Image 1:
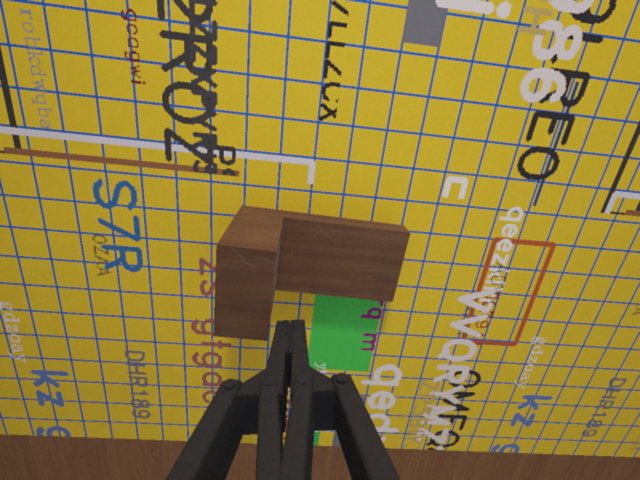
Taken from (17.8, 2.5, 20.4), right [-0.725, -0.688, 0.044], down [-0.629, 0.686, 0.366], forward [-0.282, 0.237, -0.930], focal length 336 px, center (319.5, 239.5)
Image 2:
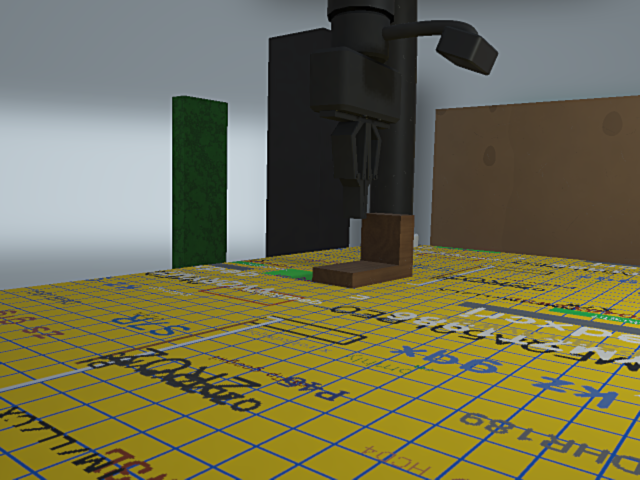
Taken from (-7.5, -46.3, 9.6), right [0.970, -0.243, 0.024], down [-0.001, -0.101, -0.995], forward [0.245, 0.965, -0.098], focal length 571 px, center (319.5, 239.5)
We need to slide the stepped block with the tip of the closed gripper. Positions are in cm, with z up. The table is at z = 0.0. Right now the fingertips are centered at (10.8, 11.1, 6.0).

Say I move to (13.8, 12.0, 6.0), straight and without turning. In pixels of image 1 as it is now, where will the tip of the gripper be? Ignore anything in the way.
(235, 314)

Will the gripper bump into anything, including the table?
Yes

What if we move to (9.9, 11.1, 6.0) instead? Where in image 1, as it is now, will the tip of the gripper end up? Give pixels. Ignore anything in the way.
(303, 345)
